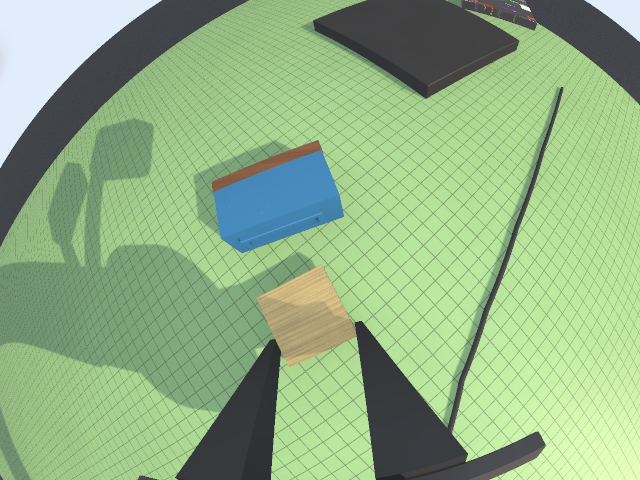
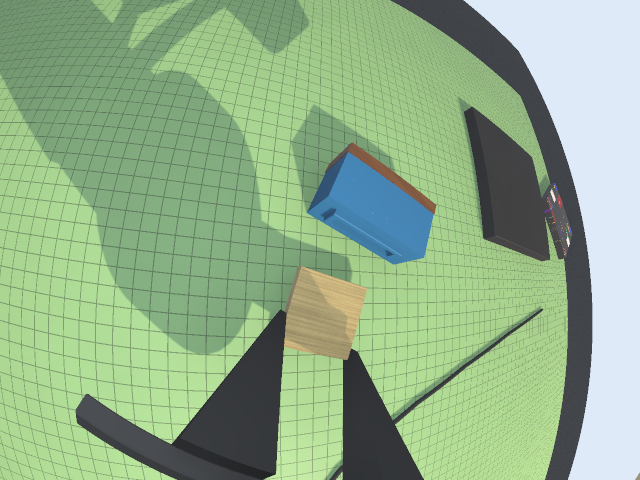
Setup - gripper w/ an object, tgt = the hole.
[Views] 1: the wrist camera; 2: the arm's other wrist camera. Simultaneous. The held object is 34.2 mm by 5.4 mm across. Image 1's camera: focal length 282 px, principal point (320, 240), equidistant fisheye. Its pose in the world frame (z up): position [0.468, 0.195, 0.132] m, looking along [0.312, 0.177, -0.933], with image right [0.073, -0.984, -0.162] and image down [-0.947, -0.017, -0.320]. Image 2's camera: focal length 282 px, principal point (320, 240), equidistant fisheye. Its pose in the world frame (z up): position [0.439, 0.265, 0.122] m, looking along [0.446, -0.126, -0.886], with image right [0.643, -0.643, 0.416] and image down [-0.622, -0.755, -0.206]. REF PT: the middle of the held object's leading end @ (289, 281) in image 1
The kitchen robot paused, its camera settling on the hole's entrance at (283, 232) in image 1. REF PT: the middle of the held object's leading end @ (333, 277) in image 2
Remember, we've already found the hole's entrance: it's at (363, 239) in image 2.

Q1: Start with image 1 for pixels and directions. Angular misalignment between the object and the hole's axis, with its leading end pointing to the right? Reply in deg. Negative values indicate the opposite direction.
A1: -9
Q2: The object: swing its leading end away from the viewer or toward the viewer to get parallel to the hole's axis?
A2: away
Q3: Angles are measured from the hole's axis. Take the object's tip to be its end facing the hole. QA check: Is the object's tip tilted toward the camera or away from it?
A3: The tip is tilted 4° toward the camera.
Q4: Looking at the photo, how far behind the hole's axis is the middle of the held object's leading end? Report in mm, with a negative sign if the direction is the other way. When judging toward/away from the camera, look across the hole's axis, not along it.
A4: 6.5
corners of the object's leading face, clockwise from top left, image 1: (256, 297), (321, 264), (323, 265), (260, 297)
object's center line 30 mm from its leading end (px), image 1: (318, 340)
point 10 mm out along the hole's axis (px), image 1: (289, 251)
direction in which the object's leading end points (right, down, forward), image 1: [-0.44, -0.85, 0.27]
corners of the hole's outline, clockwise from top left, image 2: (330, 222), (336, 219), (394, 254), (386, 256)
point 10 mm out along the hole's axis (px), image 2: (356, 257)
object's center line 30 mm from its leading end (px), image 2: (315, 340)
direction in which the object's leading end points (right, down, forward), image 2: [0.27, -0.93, 0.24]
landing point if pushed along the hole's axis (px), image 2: (349, 236)
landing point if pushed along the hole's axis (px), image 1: (278, 239)
